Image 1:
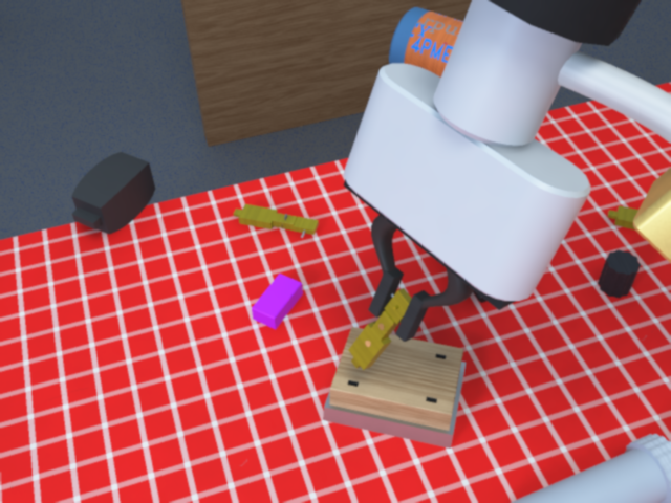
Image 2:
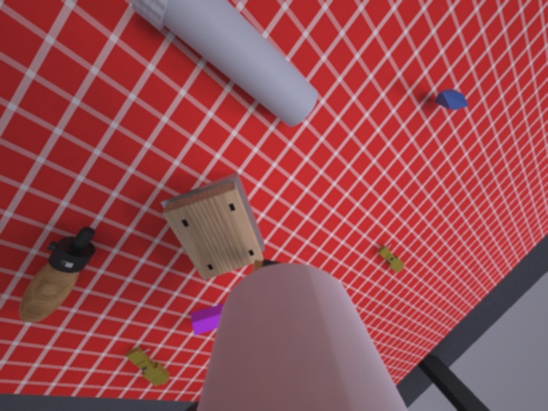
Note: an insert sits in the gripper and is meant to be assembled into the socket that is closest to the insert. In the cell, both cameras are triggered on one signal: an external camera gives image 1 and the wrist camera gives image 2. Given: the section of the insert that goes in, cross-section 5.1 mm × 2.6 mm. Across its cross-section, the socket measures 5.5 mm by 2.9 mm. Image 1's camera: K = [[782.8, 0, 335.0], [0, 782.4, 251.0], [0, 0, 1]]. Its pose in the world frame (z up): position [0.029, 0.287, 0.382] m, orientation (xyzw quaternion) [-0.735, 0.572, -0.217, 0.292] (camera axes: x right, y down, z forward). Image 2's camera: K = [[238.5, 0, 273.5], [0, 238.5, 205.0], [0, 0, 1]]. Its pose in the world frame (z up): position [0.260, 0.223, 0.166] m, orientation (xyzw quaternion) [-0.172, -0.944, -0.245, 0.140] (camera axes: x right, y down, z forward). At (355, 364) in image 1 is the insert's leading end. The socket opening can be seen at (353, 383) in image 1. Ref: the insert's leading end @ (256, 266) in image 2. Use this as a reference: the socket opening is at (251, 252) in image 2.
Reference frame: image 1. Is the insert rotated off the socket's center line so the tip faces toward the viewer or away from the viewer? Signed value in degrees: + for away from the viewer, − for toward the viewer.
5

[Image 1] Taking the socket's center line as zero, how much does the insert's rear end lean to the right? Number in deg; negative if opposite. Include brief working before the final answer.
Tip at (355, 364)
50 mm back along its center line: (399, 307)
If it were straight, that would be at (359, 292)
The difference has a component of 40.4 px to the right
At about 2.06 px/mm, that's 40.4 / 2.06 = 19.6 mm
Its rear end leans asin(19.6 / 50) = 23° that way, so its tip points to the left
So: 23

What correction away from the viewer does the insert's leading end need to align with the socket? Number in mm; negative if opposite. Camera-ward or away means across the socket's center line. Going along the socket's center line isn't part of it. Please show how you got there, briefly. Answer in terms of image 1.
Image 1: tip at (355, 364), socket at (353, 383)
Image 2: tip at (256, 266), socket at (251, 252)
Let g be the gap along the axis, d the offset away from image 1's camera, and s the offset to the right in image 1
s ≈ 0.5 mm
In image 1 it looks 10.2 mm out along the axis: 0.67 g + 0.74 d = 10.2
In image 2 it looks 1.8 mm across the axis (right is positive): -0.94 d - 0.35 s = 1.8
Solving: g = 17.5 mm, d = -2.1 mm
So: 2.1

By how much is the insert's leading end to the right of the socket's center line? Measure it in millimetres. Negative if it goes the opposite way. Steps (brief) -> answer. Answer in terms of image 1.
Tip at (355, 364), socket at (353, 383)
Gap along the axis ≈ 17.6 mm
Pushed straight in, it lands at (353, 386)
Its miss has a component of 1.0 px to the right
Scale that way ≈ 1.85 px/mm
Offset = 1.0 / 1.85 = 0.5 mm
So: 0.5
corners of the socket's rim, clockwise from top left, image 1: (348, 380), (358, 382), (357, 386), (347, 384)
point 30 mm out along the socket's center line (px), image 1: (355, 344)
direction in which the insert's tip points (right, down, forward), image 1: [-0.41, 0.64, 0.65]
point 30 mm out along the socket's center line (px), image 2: (256, 281)
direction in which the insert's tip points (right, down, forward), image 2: [-0.09, -0.10, 0.99]
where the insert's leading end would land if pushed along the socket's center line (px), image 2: (253, 251)

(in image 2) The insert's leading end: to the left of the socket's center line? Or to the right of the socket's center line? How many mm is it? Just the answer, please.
right, 1.8 mm

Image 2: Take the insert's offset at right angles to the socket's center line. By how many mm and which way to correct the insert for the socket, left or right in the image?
1.8 mm left

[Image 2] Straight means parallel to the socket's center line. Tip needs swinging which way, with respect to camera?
Toward the camera.

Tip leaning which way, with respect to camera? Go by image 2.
Away from the camera.
